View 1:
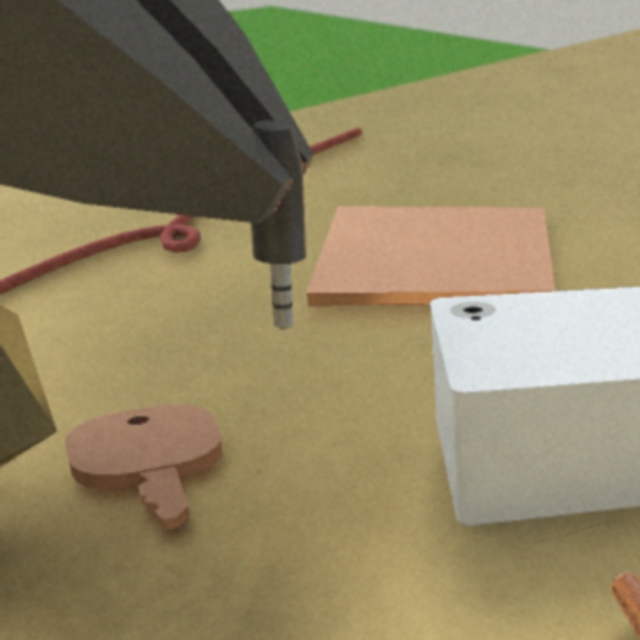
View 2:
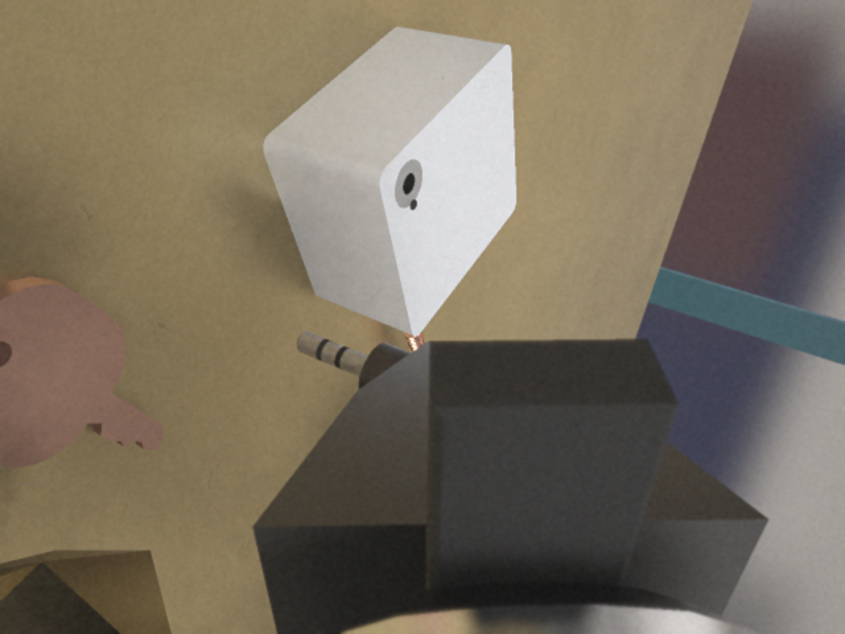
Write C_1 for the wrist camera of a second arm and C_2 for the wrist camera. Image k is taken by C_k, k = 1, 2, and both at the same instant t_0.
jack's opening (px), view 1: [473, 310]
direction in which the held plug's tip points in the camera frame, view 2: [-0.86, -0.31, 0.40]
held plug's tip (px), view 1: [283, 326]
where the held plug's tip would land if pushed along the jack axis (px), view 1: [284, 332]
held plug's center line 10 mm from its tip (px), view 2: [353, 362]
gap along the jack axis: 1 mm
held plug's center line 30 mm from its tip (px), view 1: [275, 168]
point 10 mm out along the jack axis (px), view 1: [471, 262]
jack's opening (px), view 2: [408, 183]
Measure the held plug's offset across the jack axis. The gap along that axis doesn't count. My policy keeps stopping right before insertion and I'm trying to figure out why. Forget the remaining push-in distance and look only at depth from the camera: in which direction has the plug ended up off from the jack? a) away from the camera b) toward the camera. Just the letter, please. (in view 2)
b
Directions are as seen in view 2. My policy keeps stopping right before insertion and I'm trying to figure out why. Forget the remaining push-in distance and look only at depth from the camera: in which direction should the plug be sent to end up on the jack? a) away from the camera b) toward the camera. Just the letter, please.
a
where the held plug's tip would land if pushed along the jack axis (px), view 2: [296, 338]
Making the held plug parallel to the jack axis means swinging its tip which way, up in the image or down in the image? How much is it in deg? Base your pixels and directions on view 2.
up, 1°
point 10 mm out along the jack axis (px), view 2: [456, 197]
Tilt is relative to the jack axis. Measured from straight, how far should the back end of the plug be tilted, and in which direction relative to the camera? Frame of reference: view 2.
3°, toward the camera
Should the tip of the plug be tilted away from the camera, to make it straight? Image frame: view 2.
Yes
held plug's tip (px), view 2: [301, 340]
